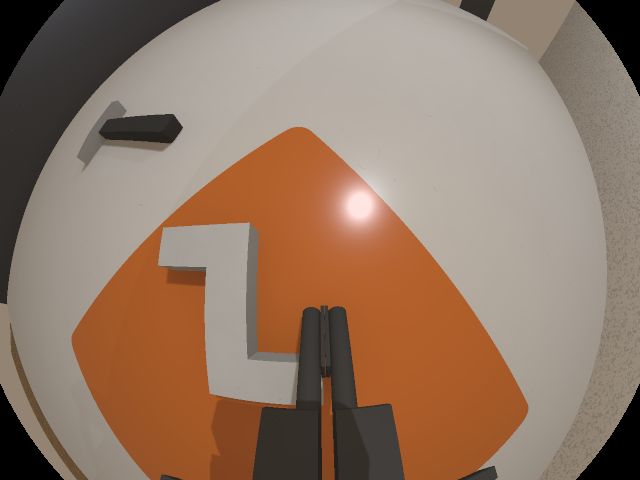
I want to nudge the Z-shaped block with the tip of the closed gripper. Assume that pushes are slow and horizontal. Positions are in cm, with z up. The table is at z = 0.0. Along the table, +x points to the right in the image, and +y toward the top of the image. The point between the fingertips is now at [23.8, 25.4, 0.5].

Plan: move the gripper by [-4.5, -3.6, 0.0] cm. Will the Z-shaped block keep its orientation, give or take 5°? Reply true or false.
false

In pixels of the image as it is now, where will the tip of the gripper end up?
[244, 369]
